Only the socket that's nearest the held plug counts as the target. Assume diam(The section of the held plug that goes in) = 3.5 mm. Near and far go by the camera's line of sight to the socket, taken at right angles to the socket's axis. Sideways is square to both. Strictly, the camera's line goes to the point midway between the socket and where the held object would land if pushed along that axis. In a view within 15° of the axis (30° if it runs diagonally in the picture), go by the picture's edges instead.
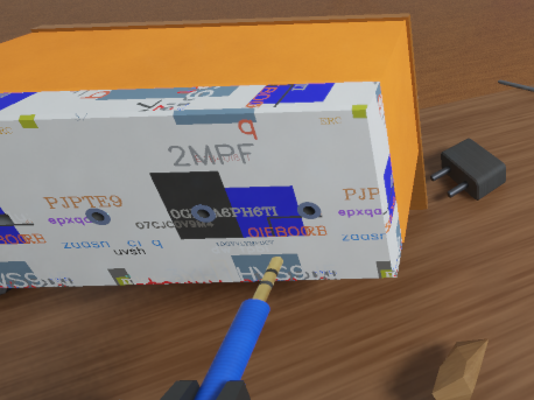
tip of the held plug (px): [278, 259]
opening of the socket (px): [309, 210]
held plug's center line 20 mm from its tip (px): [244, 332]
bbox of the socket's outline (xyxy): [303, 206, 315, 215]
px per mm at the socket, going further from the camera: 2.1
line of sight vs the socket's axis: 50°
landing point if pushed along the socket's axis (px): [303, 207]
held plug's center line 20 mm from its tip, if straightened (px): [242, 332]

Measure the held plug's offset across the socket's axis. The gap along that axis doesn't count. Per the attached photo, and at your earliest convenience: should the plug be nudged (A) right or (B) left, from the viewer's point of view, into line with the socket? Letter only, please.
A

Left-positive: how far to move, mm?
-2.2 mm
